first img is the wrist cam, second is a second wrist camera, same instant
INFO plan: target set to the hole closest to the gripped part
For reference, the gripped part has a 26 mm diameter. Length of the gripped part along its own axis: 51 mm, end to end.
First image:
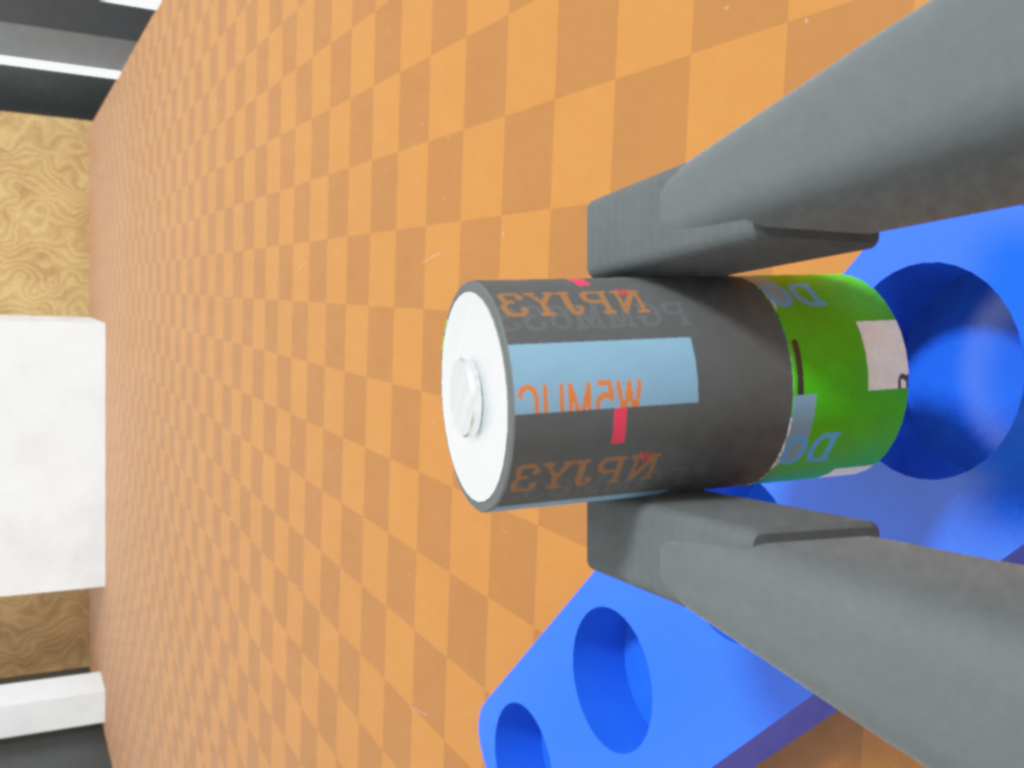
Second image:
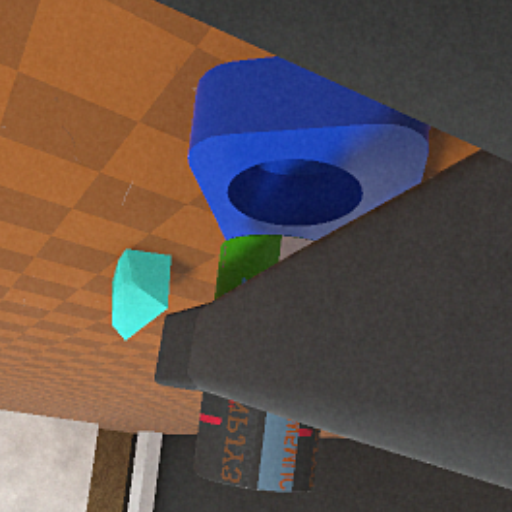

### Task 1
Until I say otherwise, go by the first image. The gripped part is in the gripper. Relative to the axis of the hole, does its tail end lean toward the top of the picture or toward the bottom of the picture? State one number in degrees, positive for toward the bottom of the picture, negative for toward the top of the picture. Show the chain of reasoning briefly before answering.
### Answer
Tip at (838, 374)
50 mm back along its center line: (471, 396)
If it were straight, that would be at (494, 375)
The difference has a component of 22.0 px toward the bottom of the picture
At about 9.19 px/mm, that's 22.0 / 9.19 = 2.4 mm
Its tail end leans asin(2.4 / 50) = 3° that way, so its tip points toward the top of the picture
So: 3
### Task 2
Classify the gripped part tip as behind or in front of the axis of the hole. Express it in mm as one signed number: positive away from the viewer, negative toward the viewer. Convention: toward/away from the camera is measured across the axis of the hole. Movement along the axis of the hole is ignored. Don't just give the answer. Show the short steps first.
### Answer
The first image: tip at (838, 374), hole at (922, 371)
The second image: tip at (279, 251), hole at (293, 196)
Let g be the gap along the axis, d the offset away from the first image's camera, and s the offset downward in the first image
s ≈ 0.4 mm
In the first image it looks 10.1 mm out along the axis: 0.63 g + 0.78 d = 10.1
In the second image it looks 11.4 mm out along the axis: 0.88 g + 0.4 d + 0.25 s = 11.4
Solving: g = 11.0 mm, d = 4.1 mm
So: 4.1
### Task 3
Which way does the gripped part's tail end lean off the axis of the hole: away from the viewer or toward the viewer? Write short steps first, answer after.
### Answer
If it were straight, the gripped part would be seen about 43° from end-on
It's seen about 51° from end-on
Its tail end leans 51 - 43 = 8° away from the viewer, so its tip points toward the viewer
So: away
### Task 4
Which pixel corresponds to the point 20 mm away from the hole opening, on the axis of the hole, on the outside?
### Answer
(810, 371)
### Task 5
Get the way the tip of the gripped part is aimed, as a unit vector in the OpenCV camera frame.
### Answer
[0.94, -0.05, 0.34]
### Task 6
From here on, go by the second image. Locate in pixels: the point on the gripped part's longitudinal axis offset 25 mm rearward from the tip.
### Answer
(266, 364)
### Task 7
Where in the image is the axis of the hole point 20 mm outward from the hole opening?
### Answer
(285, 285)
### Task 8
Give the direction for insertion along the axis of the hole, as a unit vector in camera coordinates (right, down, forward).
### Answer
[0.12, -0.98, 0.17]
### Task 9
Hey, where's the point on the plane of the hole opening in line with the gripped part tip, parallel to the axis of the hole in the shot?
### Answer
(284, 204)
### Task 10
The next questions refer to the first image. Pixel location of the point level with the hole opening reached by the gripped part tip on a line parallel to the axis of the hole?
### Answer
(897, 374)
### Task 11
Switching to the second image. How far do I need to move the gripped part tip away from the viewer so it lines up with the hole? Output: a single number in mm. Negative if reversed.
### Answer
-3.7
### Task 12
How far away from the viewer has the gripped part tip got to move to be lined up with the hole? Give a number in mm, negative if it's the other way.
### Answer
-3.7
